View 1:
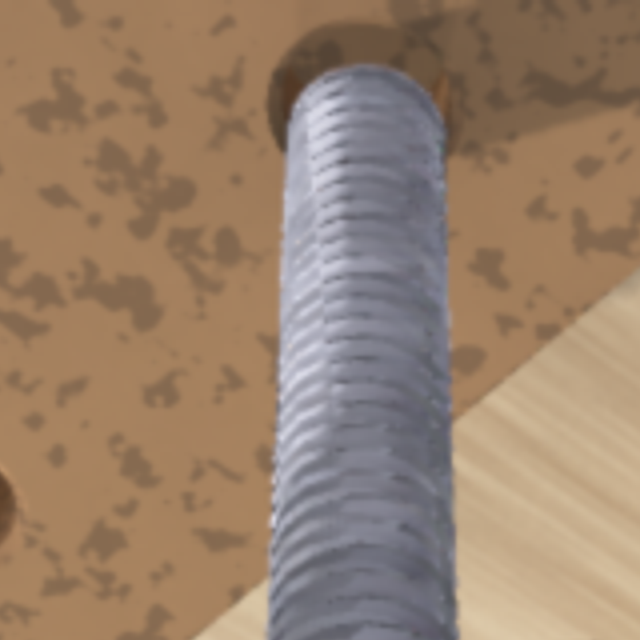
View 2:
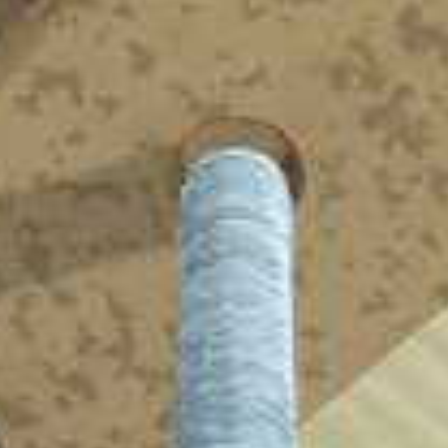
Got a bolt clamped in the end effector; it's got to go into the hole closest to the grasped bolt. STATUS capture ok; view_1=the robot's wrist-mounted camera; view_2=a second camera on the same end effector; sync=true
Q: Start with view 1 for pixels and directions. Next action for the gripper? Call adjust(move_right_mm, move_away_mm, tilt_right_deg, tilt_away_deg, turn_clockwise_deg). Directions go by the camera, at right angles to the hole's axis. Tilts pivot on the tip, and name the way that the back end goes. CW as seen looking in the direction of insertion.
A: adjust(0.0, 0.0, 0, 0, 0)
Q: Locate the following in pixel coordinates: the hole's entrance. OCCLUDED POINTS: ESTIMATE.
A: (366, 109)
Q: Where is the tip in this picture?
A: (366, 131)
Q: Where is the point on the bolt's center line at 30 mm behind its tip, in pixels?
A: (363, 512)
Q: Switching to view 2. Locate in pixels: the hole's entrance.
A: (236, 178)
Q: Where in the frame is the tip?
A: (235, 193)
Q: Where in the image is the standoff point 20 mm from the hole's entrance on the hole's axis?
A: (235, 343)
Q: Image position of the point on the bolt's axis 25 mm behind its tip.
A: (234, 409)
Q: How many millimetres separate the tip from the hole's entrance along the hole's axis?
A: 2 mm
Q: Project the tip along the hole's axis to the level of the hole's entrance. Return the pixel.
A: (235, 178)
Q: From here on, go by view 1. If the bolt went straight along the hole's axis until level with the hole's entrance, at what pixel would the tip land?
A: (366, 109)
